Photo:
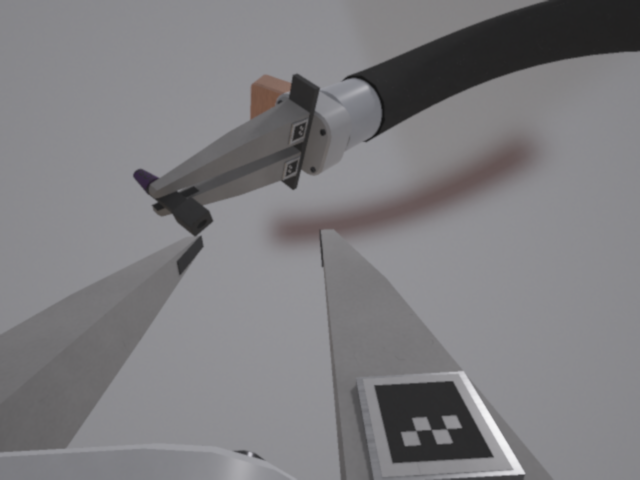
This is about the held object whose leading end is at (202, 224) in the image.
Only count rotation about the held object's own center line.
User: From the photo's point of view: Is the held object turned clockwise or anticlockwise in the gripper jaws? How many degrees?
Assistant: 14 deg anticlockwise
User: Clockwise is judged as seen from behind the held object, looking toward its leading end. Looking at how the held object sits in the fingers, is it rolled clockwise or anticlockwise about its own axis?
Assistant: clockwise
